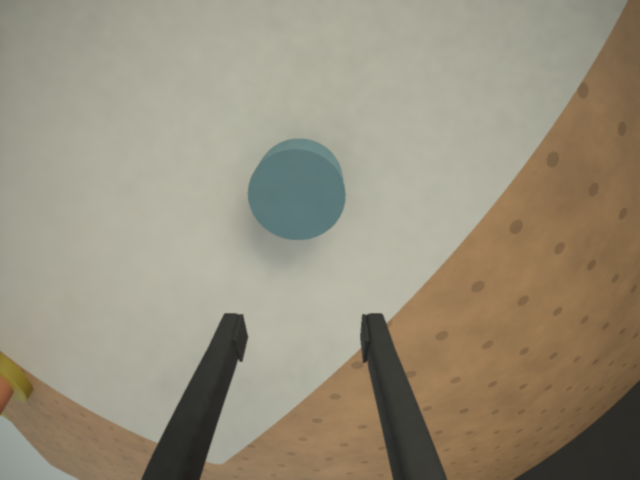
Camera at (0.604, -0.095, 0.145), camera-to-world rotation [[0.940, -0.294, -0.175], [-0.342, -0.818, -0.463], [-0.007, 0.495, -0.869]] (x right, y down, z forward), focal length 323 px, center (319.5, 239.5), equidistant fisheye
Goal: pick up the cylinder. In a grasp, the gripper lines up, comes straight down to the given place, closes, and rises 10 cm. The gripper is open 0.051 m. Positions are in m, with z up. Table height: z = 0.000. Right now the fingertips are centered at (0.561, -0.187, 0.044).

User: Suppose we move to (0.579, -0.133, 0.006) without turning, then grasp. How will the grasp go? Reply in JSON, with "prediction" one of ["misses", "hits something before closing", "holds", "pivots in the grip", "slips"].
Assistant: {"prediction": "holds"}

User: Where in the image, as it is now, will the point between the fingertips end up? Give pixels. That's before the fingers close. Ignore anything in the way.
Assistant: (300, 172)

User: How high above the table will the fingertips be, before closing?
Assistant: 0.006 m
